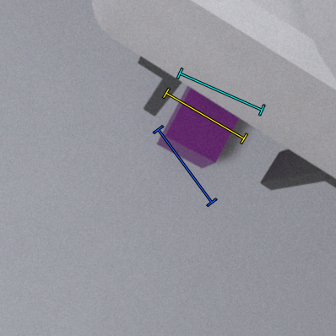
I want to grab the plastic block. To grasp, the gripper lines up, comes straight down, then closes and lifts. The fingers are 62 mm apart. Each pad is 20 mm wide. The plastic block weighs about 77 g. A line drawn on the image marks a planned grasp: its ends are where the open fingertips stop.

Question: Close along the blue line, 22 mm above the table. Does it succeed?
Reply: No
